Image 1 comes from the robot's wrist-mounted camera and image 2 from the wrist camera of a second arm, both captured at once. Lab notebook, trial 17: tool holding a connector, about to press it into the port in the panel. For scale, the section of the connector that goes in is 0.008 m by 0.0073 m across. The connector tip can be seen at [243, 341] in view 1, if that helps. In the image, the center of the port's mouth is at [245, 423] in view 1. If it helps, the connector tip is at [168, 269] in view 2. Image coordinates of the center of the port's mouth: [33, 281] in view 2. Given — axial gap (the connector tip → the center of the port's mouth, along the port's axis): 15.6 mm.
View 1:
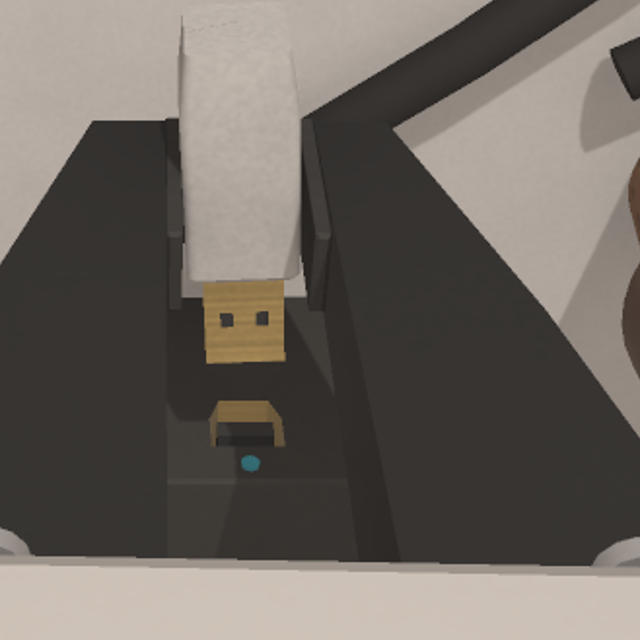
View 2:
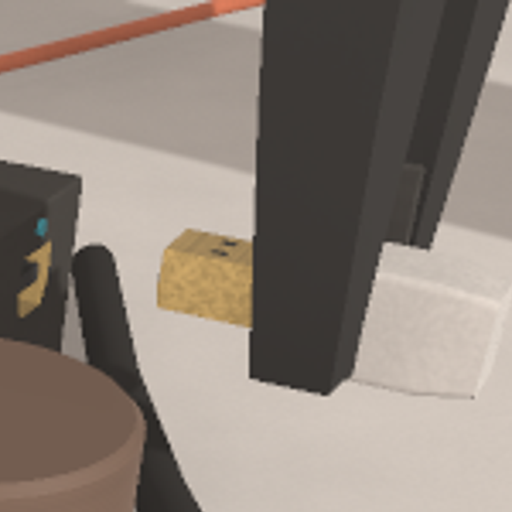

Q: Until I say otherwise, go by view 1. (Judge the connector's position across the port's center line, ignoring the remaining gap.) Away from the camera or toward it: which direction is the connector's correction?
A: Away from the camera.
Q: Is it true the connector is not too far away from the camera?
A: Yes
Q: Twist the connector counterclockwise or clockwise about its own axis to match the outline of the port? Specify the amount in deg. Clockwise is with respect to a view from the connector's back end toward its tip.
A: 1° counterclockwise
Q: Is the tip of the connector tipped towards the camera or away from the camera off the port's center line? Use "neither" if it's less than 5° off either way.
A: neither
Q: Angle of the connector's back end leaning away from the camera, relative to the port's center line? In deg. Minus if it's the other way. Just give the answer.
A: +1
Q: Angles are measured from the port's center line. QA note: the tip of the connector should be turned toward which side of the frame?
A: Left
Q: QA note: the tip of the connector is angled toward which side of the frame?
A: Right
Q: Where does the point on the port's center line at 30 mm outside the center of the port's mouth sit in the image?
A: [258, 204]
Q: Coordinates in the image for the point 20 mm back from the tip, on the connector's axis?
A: [239, 179]
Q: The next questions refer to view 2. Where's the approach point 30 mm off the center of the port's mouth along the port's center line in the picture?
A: [281, 336]
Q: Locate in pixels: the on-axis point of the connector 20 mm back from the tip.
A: [344, 306]
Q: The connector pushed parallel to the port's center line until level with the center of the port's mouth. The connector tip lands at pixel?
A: [42, 242]
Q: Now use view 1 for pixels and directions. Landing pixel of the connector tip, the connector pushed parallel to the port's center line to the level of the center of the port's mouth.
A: [237, 450]
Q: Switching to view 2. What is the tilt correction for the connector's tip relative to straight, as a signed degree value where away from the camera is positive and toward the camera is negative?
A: +4°
